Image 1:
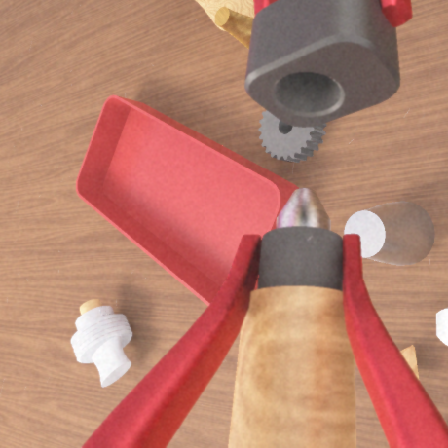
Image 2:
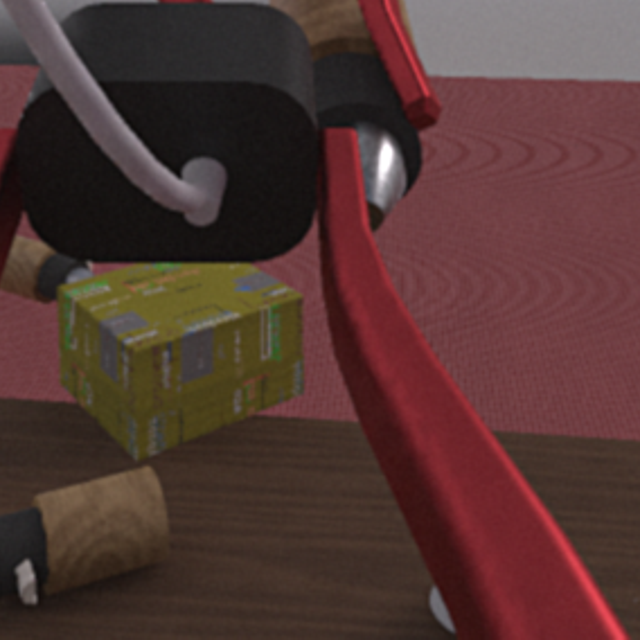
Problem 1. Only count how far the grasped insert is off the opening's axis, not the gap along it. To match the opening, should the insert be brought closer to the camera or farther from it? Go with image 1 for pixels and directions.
Closer
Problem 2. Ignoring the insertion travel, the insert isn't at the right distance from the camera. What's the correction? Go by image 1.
Bring it closer to the camera.
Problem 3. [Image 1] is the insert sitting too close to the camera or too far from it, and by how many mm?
too far from the camera, 33.8 mm
